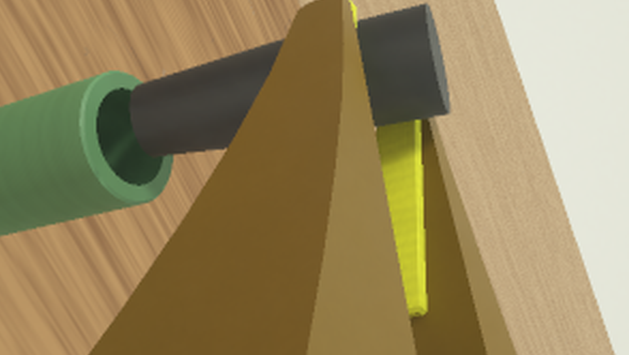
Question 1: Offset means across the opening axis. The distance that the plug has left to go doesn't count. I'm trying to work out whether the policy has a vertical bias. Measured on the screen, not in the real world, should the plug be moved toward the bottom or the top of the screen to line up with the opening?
Bottom
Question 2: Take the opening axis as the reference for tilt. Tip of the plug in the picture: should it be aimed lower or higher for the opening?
lower
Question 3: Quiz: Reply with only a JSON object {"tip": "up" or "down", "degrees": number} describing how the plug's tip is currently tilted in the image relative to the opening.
{"tip": "up", "degrees": 3}
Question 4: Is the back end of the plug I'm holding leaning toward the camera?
No.
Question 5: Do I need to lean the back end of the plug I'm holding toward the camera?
Yes.
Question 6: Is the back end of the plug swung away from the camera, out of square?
Yes
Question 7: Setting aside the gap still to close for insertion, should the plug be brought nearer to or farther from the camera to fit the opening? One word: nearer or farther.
nearer
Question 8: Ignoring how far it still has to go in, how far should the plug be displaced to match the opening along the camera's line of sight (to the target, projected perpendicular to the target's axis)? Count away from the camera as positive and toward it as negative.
-1 mm
